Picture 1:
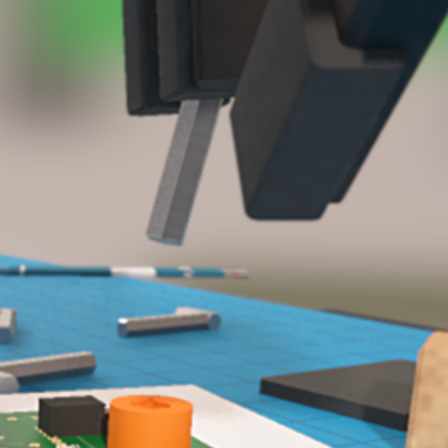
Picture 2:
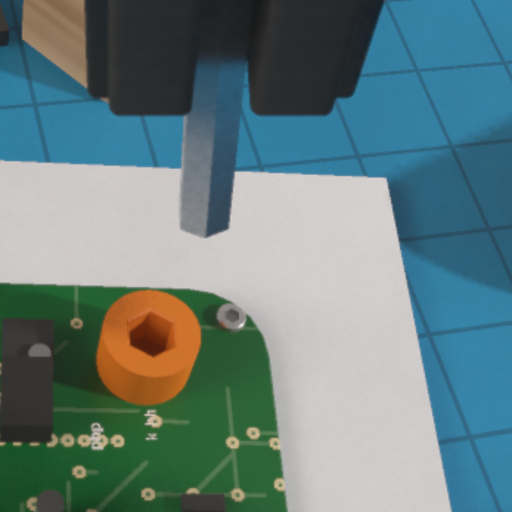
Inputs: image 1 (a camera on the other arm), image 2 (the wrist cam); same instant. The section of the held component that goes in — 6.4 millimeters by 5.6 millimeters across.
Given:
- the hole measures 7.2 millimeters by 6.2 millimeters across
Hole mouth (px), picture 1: (151,403)
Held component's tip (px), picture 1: (163,241)
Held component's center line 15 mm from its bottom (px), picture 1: (190,146)
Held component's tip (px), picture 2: (203,223)
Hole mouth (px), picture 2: (152,332)
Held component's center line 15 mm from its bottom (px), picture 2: (212,109)
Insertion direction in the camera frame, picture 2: [-0.11, 0.47, 0.87]
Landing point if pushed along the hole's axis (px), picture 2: (167,336)
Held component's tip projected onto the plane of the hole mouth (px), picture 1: (153,406)
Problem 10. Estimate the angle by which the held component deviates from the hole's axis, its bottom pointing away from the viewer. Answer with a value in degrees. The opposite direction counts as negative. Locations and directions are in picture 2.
-14
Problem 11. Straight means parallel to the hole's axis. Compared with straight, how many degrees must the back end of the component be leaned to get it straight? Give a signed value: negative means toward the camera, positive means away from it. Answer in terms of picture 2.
-14°
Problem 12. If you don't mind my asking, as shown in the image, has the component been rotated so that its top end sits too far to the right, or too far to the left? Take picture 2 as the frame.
Its top end sits 10° too far to the left.
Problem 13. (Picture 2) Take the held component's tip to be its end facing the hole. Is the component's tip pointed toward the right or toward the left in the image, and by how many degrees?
Toward the right, 10°
